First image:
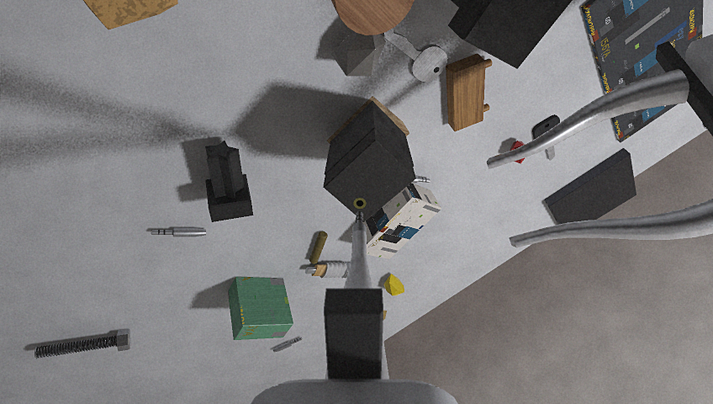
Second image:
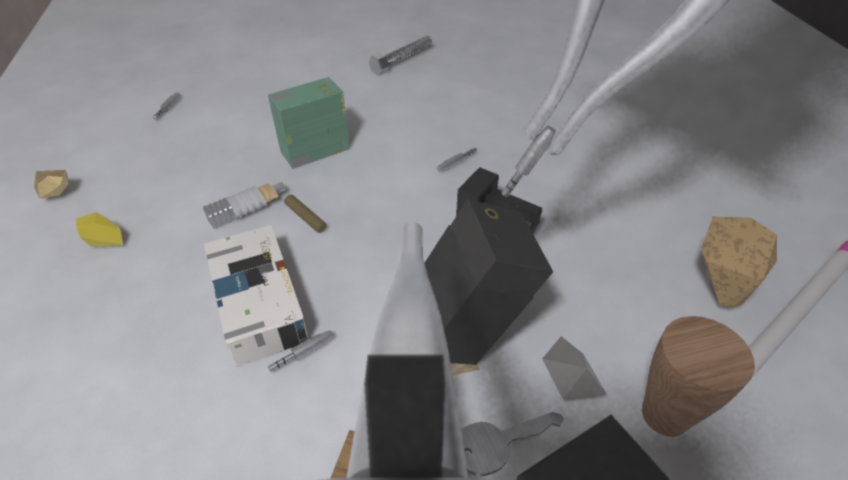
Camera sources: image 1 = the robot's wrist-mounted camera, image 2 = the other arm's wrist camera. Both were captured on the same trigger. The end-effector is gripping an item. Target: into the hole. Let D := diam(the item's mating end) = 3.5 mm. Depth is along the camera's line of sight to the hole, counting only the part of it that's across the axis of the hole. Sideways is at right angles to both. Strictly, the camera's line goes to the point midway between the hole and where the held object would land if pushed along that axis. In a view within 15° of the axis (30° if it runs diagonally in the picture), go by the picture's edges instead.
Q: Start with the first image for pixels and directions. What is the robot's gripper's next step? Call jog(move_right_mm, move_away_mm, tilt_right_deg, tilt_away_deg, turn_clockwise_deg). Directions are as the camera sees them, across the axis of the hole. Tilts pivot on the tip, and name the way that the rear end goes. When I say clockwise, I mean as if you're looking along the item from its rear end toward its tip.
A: jog(0.2, 0.0, 0, 0, 0)
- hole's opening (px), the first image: [359, 203]
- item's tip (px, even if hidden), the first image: [359, 213]
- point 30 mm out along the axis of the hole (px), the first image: [359, 234]
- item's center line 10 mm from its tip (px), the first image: [359, 223]
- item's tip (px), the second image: [504, 194]
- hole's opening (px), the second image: [491, 213]
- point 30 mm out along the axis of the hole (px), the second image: [527, 161]
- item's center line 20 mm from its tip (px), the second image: [529, 159]
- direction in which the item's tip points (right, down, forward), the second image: [-0.43, 0.70, 0.57]
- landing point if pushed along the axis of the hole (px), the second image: [491, 213]
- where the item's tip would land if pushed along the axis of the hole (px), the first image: [359, 203]
